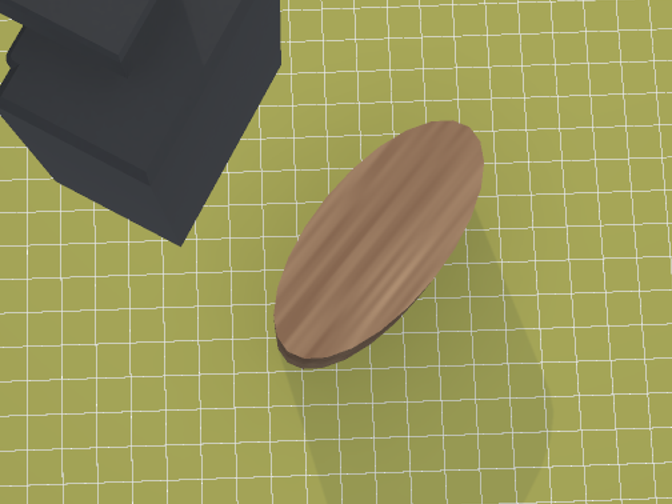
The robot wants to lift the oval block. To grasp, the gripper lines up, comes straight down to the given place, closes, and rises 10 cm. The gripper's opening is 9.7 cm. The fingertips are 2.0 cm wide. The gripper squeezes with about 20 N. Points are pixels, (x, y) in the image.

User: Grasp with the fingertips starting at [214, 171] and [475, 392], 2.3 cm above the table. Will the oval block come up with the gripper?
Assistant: Yes
